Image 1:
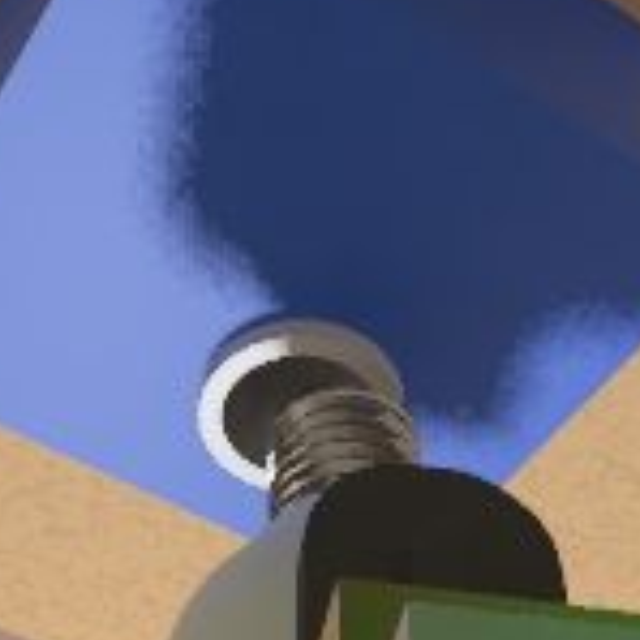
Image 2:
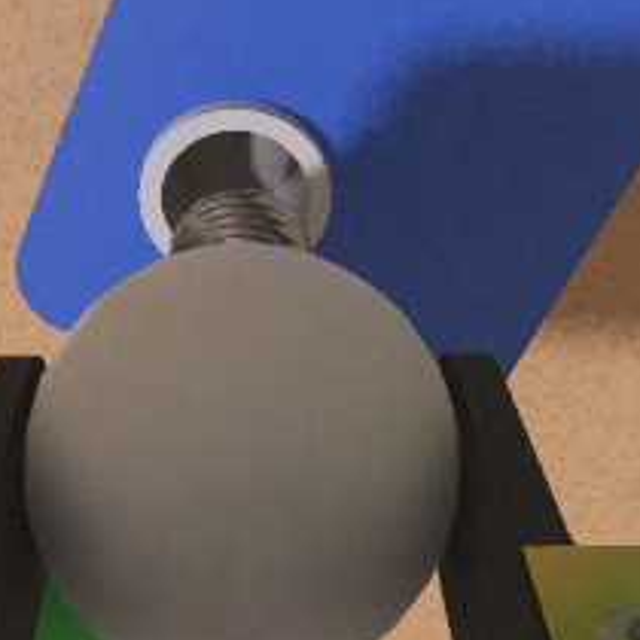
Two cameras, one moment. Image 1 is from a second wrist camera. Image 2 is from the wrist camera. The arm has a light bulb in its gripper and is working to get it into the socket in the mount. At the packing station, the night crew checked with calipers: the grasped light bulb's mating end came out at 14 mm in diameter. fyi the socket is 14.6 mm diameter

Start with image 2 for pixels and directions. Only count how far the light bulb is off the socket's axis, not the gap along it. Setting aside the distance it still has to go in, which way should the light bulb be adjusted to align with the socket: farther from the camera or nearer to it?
Nearer

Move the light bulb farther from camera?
No
